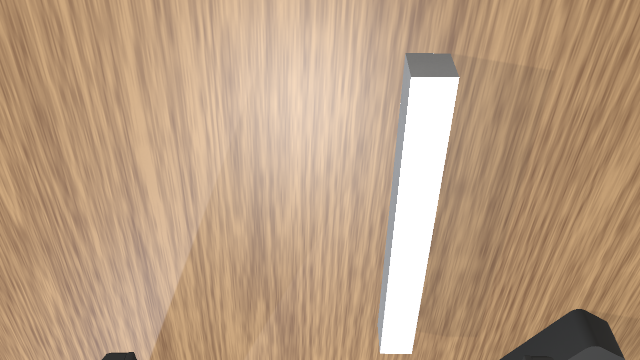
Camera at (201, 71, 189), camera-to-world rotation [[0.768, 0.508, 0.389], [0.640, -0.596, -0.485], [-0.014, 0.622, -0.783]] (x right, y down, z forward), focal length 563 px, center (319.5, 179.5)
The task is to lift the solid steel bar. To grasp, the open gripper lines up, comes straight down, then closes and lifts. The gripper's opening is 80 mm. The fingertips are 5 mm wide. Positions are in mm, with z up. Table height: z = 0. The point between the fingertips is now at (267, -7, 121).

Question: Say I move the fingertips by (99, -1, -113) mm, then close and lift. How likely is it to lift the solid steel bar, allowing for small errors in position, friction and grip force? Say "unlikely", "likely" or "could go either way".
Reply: unlikely
